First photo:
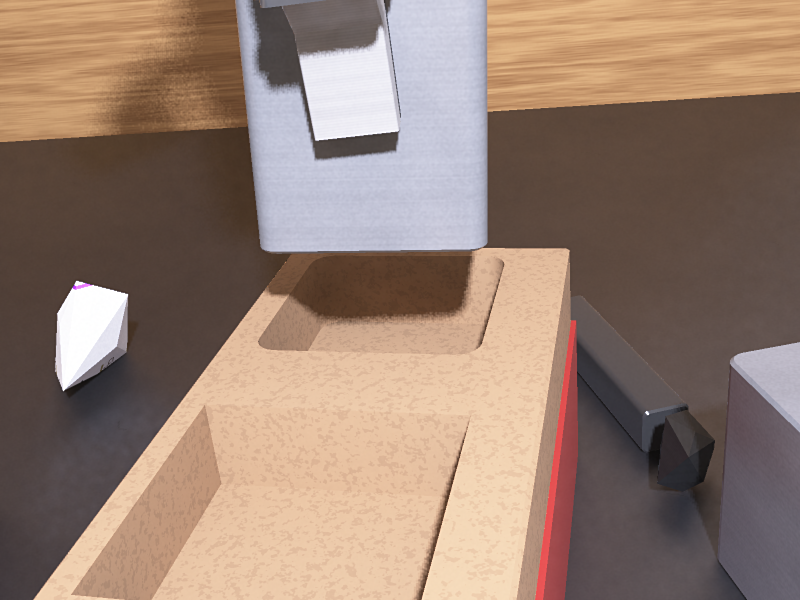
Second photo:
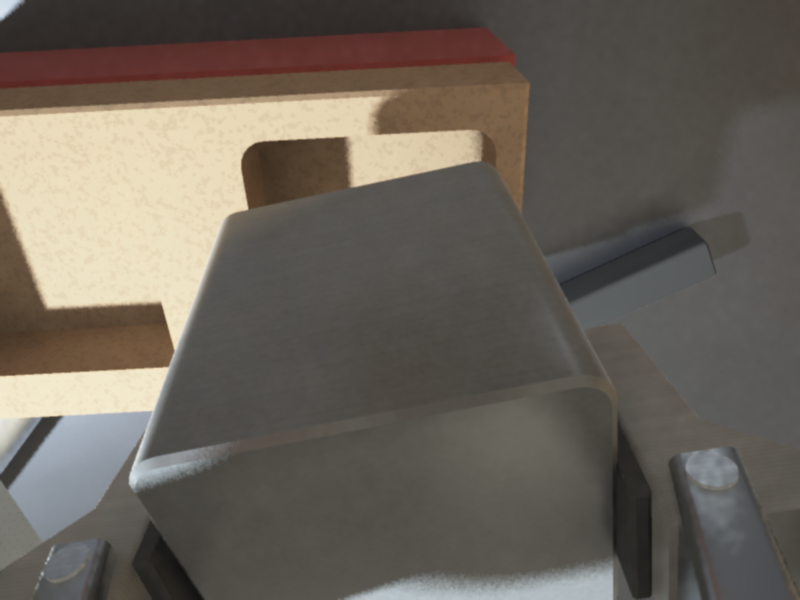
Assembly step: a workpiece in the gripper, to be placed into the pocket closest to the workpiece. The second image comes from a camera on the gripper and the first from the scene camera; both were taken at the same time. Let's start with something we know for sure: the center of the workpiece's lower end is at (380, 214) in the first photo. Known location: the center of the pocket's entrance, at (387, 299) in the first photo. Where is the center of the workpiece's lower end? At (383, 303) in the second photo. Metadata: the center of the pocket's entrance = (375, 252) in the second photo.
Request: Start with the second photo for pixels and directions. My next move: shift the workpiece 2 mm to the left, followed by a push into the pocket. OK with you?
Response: Not yet. Swing the workpiece's rear end 2 degrees to the left and 3 degrees toward the viewer, pivoting on its leading end. Turn it 9 degrees clockwise, as seen from its rear end. Then make that move, and slide it straight in.
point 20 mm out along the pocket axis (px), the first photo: (379, 224)
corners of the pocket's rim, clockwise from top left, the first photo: (316, 255), (506, 256), (478, 355), (251, 349)
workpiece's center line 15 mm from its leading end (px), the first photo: (377, 153)
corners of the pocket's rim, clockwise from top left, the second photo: (236, 142), (497, 128), (489, 343), (274, 355)
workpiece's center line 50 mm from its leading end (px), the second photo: (403, 517)
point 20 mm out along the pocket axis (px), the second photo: (375, 298)
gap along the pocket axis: 22 mm
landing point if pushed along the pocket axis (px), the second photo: (382, 252)
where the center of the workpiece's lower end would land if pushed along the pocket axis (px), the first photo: (389, 296)
